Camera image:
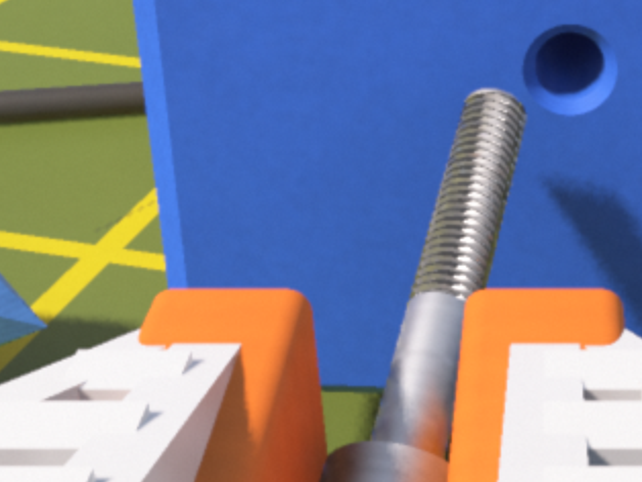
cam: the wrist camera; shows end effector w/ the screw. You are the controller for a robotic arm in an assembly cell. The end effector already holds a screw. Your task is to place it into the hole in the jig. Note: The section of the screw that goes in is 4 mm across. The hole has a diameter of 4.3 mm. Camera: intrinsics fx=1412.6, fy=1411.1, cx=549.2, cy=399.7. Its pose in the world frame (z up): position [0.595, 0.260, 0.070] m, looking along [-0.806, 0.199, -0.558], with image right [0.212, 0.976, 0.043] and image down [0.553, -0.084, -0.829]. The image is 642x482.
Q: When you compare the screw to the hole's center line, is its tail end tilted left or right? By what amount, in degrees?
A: Left, 9°
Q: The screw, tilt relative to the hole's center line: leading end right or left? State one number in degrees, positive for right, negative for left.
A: 9
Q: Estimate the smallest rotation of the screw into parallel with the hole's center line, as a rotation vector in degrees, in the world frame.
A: [-5, -23, 9]
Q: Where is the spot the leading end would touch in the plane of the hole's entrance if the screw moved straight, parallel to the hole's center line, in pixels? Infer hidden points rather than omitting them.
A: (497, 91)
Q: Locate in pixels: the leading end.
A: (495, 110)
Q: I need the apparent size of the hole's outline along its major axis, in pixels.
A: 71 px
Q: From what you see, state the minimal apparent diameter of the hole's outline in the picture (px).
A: 67 px
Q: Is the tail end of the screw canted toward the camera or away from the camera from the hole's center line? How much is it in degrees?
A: Away, 23°
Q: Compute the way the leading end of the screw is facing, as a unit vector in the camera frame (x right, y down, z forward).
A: [0.17, -0.83, 0.54]
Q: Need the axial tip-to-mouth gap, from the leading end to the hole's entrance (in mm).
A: 3 mm
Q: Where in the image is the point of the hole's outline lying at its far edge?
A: (568, 103)
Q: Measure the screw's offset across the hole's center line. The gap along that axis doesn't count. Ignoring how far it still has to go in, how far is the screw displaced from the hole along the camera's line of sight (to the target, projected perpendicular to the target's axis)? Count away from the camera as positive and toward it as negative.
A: +1 mm
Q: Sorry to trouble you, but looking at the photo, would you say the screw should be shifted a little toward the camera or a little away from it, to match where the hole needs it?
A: toward
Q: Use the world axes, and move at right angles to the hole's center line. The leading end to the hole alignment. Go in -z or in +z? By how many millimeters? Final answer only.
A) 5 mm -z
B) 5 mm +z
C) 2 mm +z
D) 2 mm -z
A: C
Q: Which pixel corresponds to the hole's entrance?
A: (570, 70)
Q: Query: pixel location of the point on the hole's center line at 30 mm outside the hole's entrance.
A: (578, 320)
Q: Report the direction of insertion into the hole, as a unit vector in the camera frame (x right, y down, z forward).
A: [0.00, -0.56, 0.83]
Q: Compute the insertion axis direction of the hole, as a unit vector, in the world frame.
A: [-0.98, 0.21, 0.00]
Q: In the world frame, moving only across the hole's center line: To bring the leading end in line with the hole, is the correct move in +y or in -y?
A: +y
